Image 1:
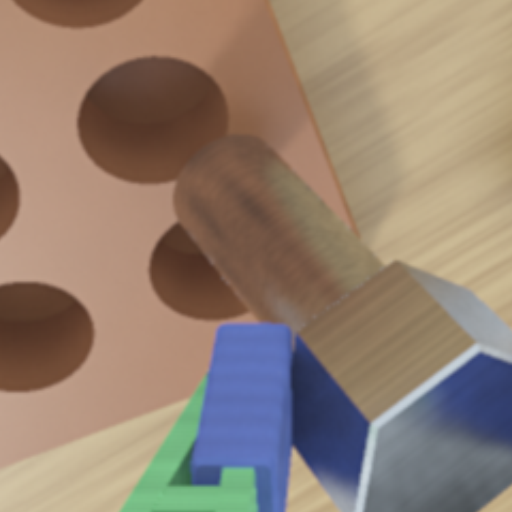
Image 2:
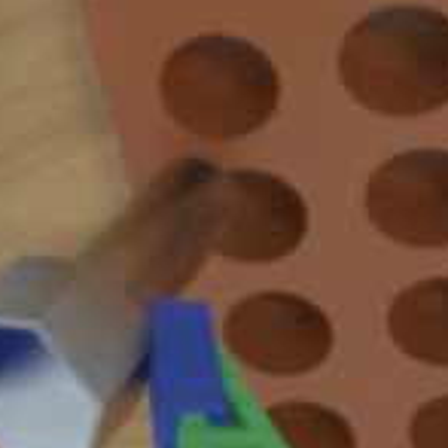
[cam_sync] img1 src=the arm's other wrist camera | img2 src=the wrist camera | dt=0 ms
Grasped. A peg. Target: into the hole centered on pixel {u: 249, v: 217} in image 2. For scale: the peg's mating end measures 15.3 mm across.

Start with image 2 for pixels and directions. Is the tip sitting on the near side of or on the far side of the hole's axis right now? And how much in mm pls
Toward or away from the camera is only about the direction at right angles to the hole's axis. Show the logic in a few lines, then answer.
Image 2: tip at (203, 193), hole at (249, 217)
Image 1: tip at (222, 180), hole at (153, 121)
Let g be the gap along the axis, d the offset away from image 2's camera, and s the offset to the right in image 2
s ≈ -8.2 mm
In image 2 it looks -2.9 mm out along the axis: 0.57 g + 0.82 d + 0.03 s = -2.9
In image 1 it looks 8.6 mm out along the axis: 0.52 g - 0.85 d - 0.04 s = 8.6
Solving: g = 5.0 mm, d = -6.7 mm
Final answer: Near side, 6.7 mm

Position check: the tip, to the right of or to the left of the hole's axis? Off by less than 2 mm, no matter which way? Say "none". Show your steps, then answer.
Tip at (203, 193), hole at (249, 217)
Gap along the axis ≈ 4.9 mm
Pushed straight in, it lands at (205, 177)
Its miss has a component of 49.0 px left
Scale that way ≈ 5.95 px/mm
Offset = 49.0 / 5.95 = 8.2 mm
Final answer: Left

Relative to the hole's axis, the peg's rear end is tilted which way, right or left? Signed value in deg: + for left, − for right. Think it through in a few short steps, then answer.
Tip at (203, 193)
50 mm back along its center line: (41, 370)
If it were straight, that would be at (164, 410)
The difference has a component of 129.0 px left
At about 7.74 px/mm, that's 129.0 / 7.74 = 16.7 mm
Its rear end leans asin(16.7 / 50) = 20° that way, so its tip points right
Final answer: 20
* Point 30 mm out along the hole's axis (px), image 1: (169, 261)
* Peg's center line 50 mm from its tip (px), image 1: (429, 417)
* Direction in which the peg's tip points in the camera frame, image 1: [-0.52, -0.40, 0.75]
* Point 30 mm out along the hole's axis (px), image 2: (237, 333)
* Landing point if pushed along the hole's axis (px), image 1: (218, 159)

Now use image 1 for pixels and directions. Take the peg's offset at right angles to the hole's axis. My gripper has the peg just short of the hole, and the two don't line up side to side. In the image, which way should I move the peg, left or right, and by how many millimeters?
Left, 7.6 mm

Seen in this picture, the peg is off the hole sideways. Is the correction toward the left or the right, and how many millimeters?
Toward the left, 7.6 mm
